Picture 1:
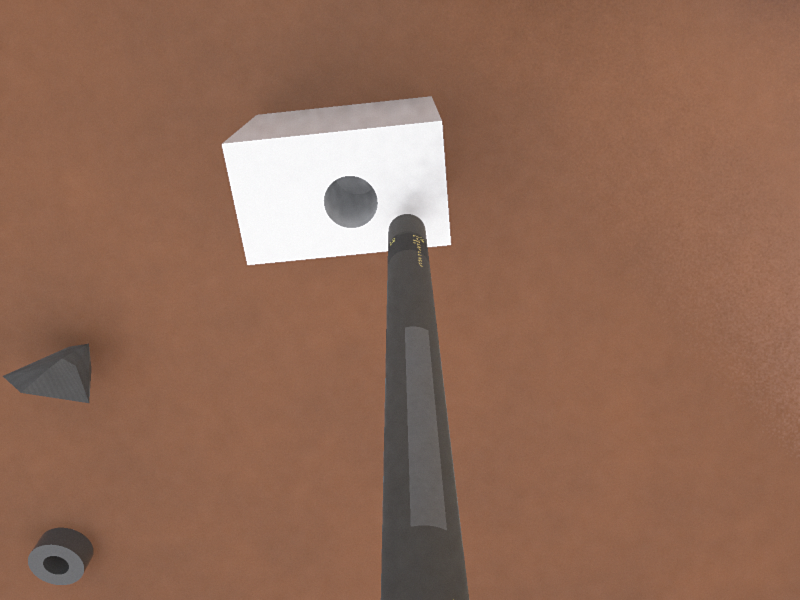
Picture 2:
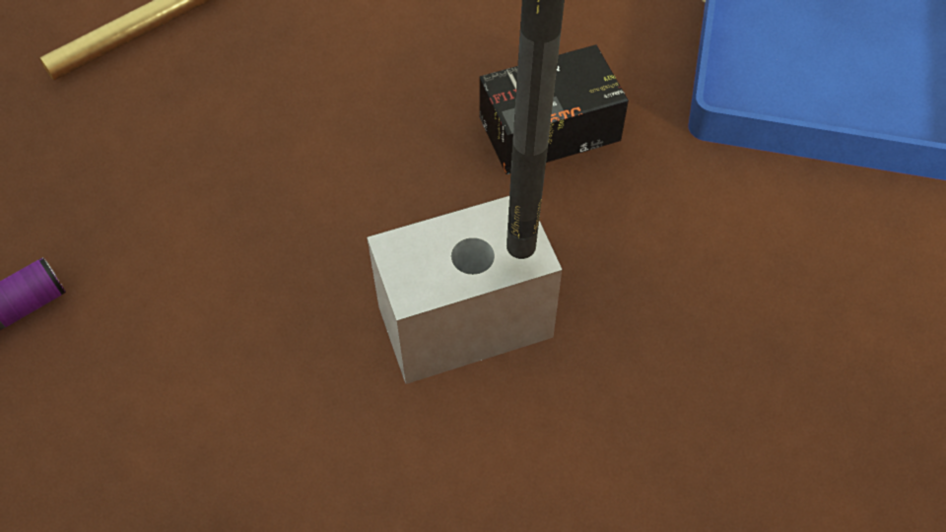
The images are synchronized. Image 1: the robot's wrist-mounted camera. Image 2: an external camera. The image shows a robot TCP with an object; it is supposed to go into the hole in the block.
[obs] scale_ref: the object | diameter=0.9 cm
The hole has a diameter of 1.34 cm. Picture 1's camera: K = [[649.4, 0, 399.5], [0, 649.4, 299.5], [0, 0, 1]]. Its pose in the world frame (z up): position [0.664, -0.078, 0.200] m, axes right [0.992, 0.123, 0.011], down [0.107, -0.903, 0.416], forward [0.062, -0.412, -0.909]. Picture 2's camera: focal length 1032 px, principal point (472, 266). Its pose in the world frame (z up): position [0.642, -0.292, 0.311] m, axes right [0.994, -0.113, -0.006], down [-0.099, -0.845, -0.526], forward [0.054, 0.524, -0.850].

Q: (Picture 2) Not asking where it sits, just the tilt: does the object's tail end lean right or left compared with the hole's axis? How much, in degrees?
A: right, 1°
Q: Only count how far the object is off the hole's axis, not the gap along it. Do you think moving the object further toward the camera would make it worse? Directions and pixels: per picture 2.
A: Yes
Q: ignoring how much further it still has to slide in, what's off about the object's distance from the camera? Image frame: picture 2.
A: it's too close
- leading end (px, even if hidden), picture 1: (406, 230)
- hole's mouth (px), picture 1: (350, 202)
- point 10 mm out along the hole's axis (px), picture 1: (348, 214)
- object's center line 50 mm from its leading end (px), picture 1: (412, 336)
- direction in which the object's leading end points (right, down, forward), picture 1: [-0.01, -0.46, 0.89]
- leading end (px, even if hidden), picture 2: (521, 247)
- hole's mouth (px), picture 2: (472, 255)
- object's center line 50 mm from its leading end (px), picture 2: (529, 151)
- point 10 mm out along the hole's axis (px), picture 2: (472, 238)
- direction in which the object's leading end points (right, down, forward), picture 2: [0.00, 0.48, 0.88]
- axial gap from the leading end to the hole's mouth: 7.0 mm
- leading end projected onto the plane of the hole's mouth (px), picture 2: (520, 260)
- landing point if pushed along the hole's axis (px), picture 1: (406, 221)
